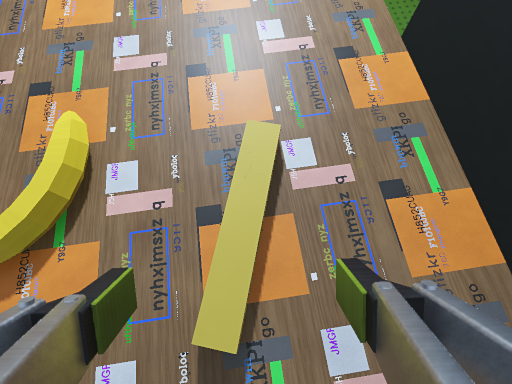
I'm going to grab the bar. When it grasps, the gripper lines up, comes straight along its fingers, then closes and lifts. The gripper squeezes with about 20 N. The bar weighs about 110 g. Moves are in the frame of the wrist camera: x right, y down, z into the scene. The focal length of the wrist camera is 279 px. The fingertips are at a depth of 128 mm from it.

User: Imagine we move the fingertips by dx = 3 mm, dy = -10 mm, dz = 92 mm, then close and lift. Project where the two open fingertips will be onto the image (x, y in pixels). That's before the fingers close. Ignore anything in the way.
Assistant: (190, 234) and (306, 229)

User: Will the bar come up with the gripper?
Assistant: Yes

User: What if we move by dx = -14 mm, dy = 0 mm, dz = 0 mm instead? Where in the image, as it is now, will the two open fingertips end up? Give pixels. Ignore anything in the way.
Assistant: (104, 287) and (304, 279)

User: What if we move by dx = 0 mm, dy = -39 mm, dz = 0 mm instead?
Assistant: (135, 203) and (335, 195)
